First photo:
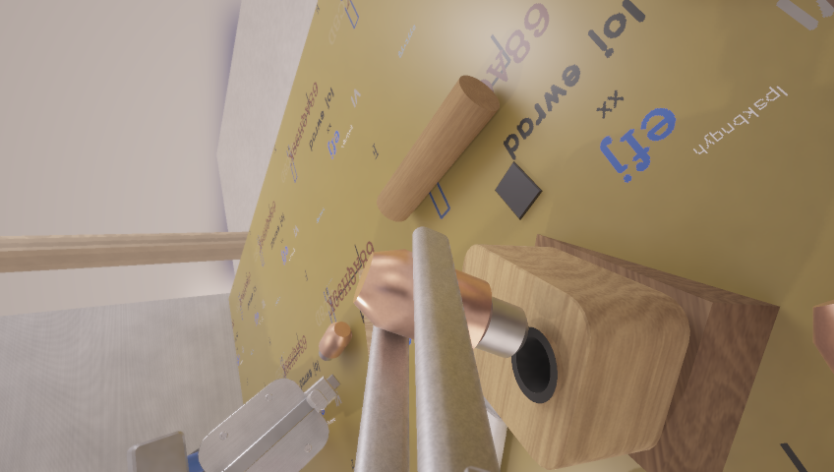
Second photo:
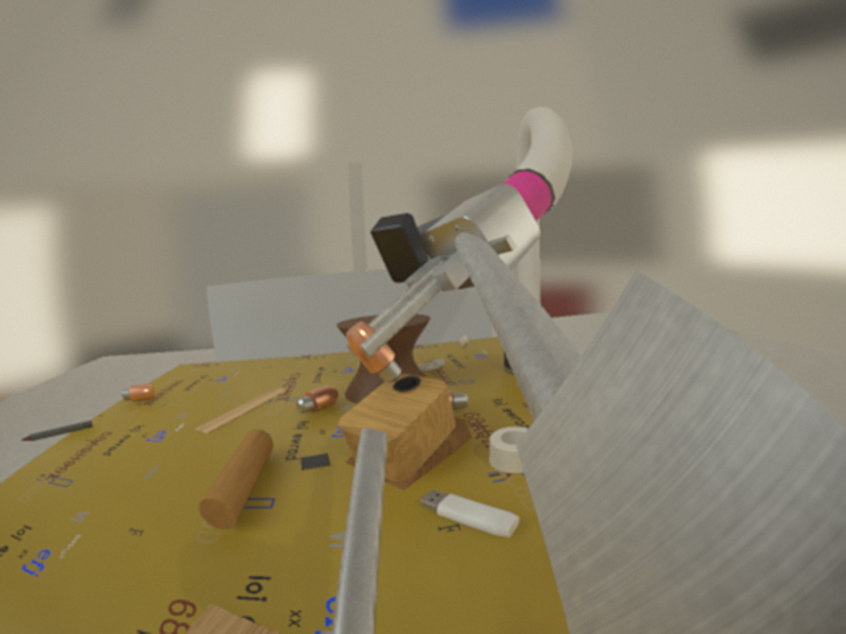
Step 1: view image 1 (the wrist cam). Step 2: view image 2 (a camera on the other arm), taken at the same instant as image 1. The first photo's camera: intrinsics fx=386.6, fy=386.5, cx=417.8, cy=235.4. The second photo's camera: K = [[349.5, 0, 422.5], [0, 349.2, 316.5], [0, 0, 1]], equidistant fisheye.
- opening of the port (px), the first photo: (532, 364)
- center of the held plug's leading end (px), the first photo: (517, 334)
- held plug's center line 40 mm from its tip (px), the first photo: (378, 283)
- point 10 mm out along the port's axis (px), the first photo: (500, 366)
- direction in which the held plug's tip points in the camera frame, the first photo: [0.91, 0.37, 0.19]
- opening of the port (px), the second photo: (406, 383)
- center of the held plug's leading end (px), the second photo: (394, 377)
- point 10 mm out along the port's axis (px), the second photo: (403, 371)
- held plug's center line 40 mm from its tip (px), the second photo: (358, 333)
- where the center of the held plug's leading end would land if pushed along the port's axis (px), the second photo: (396, 383)
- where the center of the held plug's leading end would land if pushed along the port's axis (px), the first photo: (532, 333)

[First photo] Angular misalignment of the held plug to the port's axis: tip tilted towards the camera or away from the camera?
towards

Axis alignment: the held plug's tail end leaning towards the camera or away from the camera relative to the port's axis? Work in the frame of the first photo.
away

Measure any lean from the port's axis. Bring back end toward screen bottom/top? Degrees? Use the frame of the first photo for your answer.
Toward screen bottom, 21°

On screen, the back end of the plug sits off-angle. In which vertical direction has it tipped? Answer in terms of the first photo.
Up
